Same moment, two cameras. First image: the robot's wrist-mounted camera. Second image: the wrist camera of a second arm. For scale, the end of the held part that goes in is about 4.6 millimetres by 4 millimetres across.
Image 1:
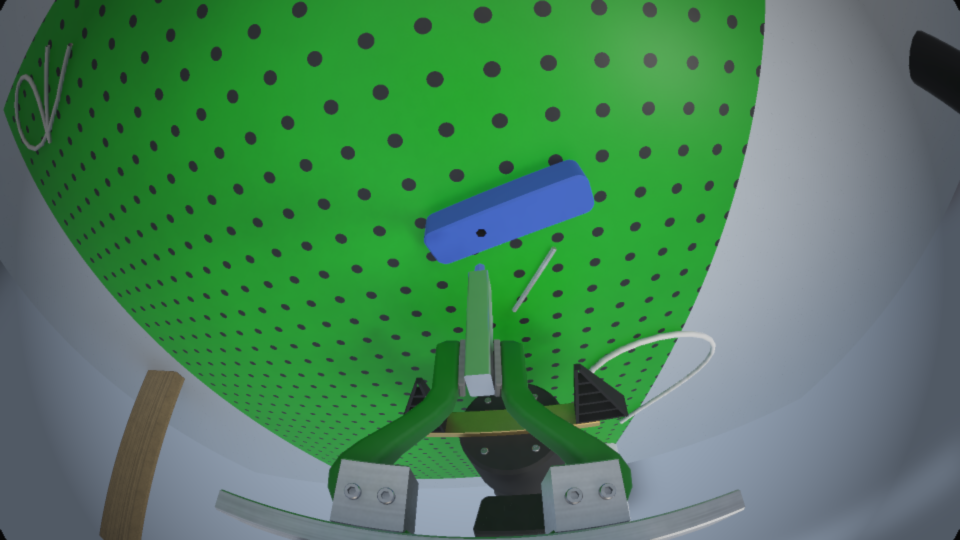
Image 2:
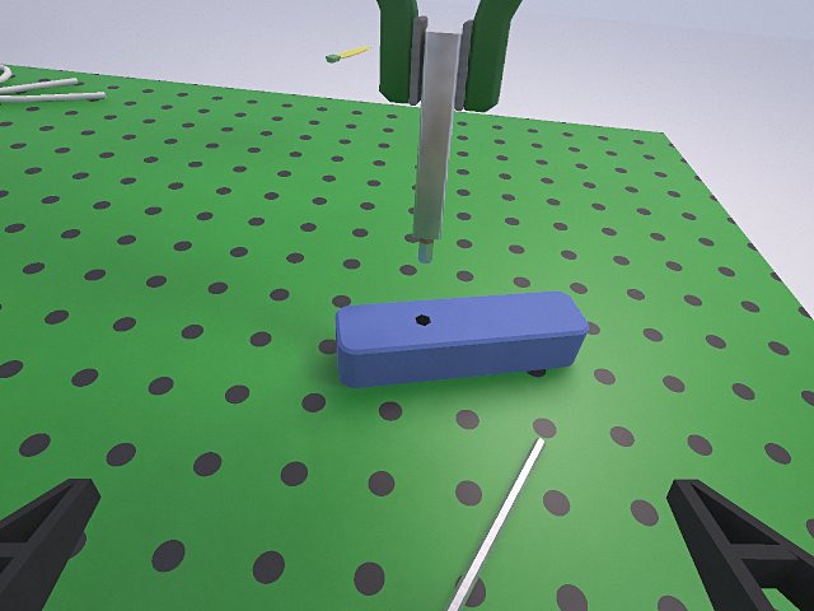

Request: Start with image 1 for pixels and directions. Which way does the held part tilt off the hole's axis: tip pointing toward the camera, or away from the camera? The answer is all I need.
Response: away

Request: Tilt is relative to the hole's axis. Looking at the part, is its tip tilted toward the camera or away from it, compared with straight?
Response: away

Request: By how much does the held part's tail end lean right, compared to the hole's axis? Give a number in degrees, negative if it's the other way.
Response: -2.4

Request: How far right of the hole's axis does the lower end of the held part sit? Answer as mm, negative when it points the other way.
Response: -1.7

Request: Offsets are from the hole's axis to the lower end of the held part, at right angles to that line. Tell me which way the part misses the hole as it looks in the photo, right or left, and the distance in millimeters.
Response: Left, 1.7 millimeters

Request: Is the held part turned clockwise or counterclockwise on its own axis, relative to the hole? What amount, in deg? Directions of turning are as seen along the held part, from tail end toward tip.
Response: Hard to tell from this view: somewhere between 22.0° clockwise and 8.0° counterclockwise. I'd look again from closer, or from another side.
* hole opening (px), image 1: [481, 233]
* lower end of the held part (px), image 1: [480, 266]
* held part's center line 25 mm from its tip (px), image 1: [480, 308]
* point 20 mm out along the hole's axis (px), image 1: [483, 261]
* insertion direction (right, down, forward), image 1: [-0.05, -0.69, 0.72]
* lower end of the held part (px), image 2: [425, 261]
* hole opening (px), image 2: [423, 320]
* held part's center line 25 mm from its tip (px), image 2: [432, 176]
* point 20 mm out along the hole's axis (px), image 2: [429, 269]
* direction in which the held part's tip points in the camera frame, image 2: [-0.05, 0.81, 0.58]
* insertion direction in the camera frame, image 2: [-0.07, 0.74, 0.67]
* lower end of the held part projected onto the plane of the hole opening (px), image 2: [417, 319]
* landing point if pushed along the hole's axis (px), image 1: [477, 233]
